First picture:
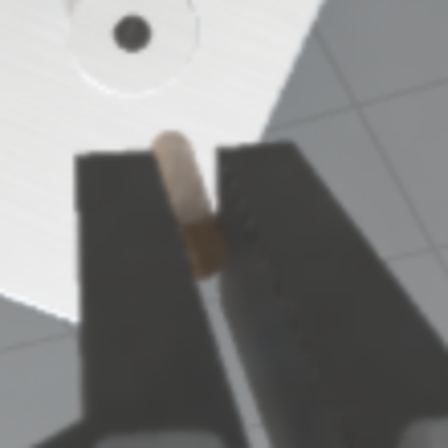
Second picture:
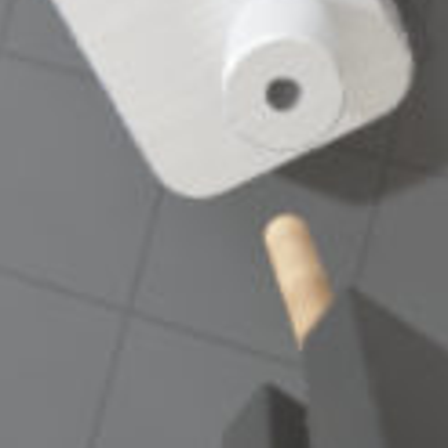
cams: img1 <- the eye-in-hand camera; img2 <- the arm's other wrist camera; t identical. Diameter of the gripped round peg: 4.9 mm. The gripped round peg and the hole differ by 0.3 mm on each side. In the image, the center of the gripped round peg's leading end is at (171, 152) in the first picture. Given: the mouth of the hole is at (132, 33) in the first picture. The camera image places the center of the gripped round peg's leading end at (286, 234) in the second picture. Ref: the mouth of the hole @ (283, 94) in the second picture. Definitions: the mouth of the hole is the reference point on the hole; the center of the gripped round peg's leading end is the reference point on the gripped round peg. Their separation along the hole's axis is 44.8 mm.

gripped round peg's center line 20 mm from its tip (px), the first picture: (182, 195)
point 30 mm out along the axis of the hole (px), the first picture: (156, 110)
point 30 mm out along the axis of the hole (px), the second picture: (282, 178)
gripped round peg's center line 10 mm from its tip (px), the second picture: (303, 281)
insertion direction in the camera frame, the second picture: [0.00, -0.20, 0.98]
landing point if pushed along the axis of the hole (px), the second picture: (287, 96)
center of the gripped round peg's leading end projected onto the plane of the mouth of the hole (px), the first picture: (132, 29)
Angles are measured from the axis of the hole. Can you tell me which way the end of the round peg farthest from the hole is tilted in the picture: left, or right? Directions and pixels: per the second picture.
Right
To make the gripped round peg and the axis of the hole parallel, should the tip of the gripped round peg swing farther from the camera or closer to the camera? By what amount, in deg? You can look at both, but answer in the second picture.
4 deg farther
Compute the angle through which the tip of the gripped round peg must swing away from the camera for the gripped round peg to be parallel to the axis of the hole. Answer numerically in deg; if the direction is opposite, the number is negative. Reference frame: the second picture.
4
